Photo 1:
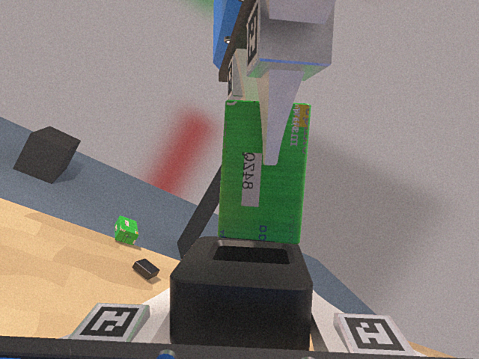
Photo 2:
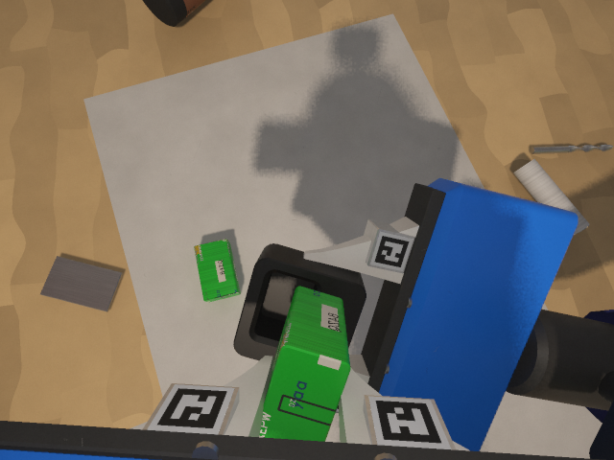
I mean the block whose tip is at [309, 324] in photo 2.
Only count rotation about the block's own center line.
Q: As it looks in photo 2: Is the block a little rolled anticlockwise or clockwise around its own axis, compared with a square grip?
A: clockwise

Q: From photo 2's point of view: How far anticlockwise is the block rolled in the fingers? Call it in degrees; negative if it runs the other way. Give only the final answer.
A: -14

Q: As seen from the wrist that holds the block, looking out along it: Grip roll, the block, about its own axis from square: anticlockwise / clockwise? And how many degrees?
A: clockwise, 14°

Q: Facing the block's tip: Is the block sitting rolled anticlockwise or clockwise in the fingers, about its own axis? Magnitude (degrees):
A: anticlockwise, 14°
